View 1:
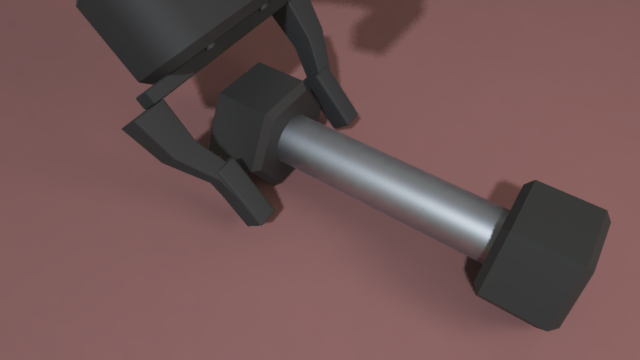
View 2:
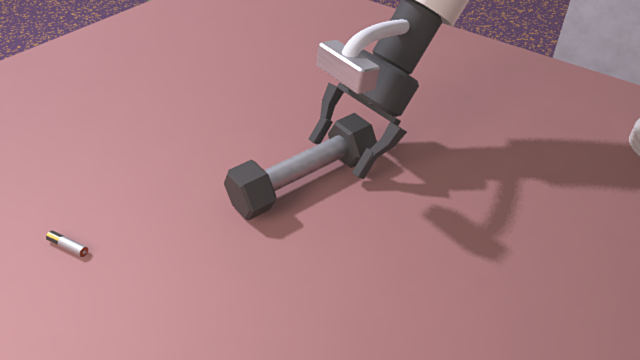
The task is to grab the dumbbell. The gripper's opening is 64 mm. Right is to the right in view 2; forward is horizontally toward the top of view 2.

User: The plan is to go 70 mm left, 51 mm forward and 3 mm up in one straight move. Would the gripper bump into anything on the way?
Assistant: Yes
